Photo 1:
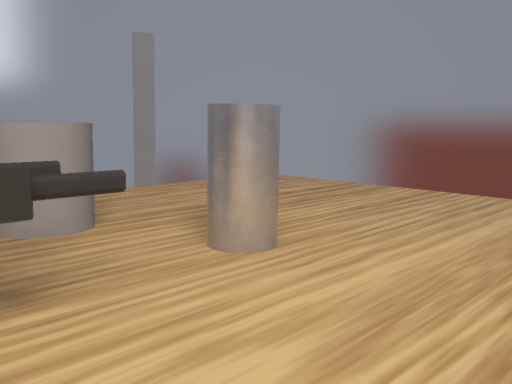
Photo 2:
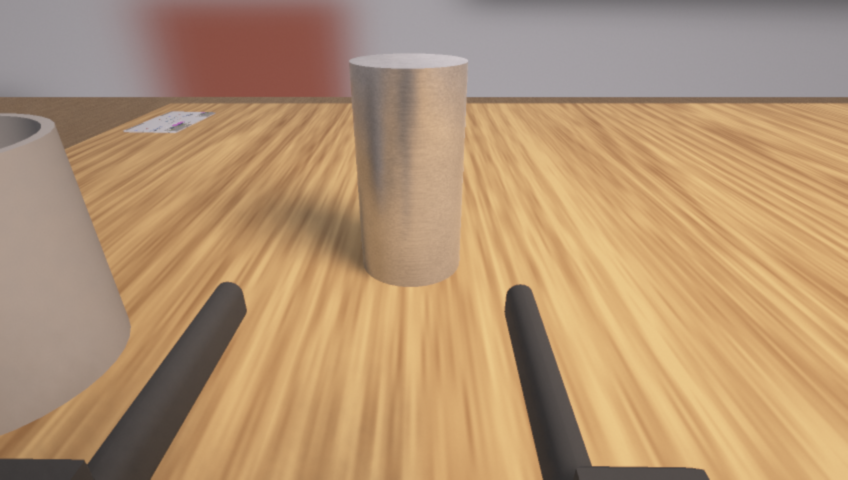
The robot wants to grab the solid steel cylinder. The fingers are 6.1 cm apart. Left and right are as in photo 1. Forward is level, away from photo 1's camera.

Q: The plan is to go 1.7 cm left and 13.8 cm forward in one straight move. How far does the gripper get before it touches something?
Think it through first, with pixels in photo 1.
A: Path of the gripper's tip: (88, 174) to (122, 156)
Height above the table: 5.5 cm to 5.5 cm
After 8.5 cm, a finger hits the mug at (34, 151).
Answer: About 8.5 cm
